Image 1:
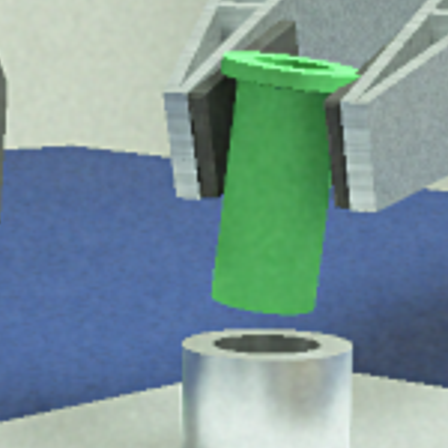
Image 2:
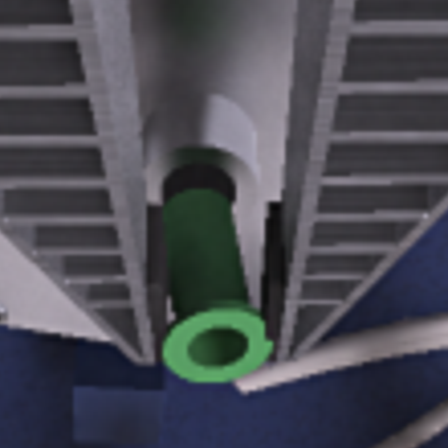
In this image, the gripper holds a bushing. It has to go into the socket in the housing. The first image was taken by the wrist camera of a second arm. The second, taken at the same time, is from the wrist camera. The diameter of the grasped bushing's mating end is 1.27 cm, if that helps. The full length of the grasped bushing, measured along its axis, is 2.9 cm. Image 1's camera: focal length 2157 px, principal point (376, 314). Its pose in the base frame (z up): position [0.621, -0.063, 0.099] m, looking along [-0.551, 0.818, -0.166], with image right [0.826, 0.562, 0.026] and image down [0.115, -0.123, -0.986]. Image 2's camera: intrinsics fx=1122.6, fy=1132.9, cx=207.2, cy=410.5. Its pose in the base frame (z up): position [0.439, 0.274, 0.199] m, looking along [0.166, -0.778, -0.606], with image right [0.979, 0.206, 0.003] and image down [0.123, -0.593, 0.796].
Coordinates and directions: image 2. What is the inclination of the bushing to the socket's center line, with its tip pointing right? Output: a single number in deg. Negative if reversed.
-7
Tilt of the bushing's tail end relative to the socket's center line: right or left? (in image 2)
Right
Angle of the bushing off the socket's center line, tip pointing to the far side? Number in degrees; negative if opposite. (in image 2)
0
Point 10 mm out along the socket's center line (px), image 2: (198, 234)
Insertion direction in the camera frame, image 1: [-0.03, 0.99, 0.17]
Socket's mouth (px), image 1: (267, 344)
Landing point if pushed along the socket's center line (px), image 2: (196, 196)
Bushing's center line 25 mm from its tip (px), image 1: (289, 98)
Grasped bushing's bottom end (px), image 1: (262, 301)
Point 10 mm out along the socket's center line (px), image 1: (268, 263)
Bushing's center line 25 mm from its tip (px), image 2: (214, 327)
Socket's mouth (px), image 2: (198, 193)
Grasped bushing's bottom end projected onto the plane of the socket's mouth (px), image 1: (262, 344)
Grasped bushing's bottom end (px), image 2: (196, 217)
